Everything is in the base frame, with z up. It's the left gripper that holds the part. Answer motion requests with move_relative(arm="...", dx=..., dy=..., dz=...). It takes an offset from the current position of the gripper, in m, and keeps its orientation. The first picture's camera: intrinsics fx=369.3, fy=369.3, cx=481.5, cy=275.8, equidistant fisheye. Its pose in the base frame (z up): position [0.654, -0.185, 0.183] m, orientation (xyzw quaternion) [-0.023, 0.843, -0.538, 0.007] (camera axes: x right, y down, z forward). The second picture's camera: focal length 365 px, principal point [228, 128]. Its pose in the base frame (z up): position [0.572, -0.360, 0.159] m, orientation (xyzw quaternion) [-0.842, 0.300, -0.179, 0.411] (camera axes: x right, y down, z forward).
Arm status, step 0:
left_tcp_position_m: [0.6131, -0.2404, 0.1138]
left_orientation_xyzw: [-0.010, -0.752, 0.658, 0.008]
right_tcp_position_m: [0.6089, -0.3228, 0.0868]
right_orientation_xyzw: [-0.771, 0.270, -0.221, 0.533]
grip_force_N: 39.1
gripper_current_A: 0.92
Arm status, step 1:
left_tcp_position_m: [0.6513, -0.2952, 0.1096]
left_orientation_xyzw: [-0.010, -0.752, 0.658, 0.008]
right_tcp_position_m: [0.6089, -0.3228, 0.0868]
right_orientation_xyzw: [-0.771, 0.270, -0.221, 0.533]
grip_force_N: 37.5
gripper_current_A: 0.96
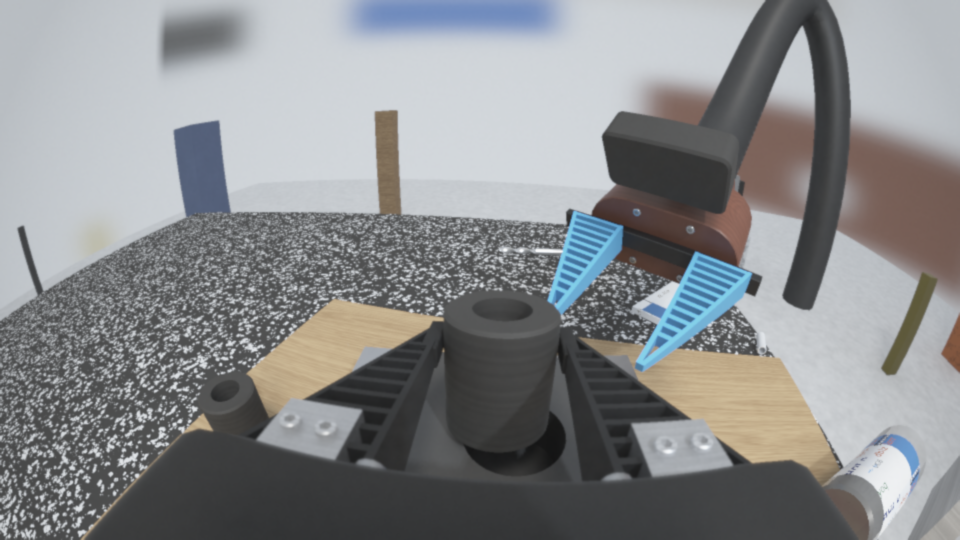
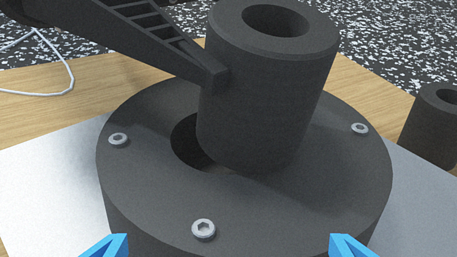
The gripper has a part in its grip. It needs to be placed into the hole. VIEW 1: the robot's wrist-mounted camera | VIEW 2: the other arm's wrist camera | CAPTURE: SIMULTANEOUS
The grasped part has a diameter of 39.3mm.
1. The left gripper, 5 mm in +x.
move_relative(arm="left", dx=0.0050, dy=0.0000, dz=0.0000)
